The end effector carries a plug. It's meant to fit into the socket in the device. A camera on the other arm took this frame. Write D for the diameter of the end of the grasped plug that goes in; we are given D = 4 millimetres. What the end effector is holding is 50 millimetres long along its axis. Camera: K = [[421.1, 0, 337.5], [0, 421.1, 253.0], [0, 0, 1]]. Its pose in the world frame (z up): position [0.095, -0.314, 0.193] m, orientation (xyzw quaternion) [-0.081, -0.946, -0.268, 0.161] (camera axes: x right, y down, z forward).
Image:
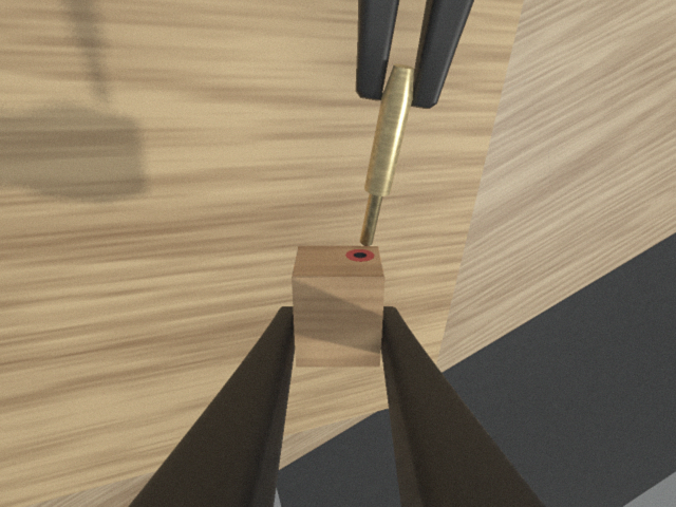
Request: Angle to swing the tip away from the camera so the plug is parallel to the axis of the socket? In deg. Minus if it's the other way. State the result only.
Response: -9
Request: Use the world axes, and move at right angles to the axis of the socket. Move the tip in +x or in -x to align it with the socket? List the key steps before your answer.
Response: Move right ≈ -1.6 mm, along [-0.91, 0.06, 0.41]
Move away from the camera ≈ -0.1 mm, along [-0.40, 0.13, -0.91]
x: -1.6 × -0.91 + -0.1 × -0.4 = 1.5 mm
Final answer: +x
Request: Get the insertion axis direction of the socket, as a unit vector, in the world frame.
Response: [0.11, 0.99, 0.09]
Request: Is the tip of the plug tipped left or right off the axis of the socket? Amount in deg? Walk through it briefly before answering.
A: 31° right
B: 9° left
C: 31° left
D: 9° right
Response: Tip at (365,243)
50 mm back along its center line: (403,67)
If it were straight, that would be at (371,61)
The difference has a component of 30.8 px right
At about 4.13 px/mm, that's 30.8 / 4.13 = 7.5 mm
Its rear end leans asin(7.5 / 50) = 9° that way, so its tip points left
Final answer: B
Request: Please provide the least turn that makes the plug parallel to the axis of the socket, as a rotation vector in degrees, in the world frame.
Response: [11, -2, 4]
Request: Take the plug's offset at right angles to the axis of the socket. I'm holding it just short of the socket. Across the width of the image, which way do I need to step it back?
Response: To the left.
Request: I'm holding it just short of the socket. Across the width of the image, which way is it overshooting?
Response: To the right.
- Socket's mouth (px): (360,255)
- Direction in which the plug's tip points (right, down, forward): [-0.14, 0.82, 0.56]
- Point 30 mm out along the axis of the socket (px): (362,156)
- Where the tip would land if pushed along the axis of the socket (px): (365,255)
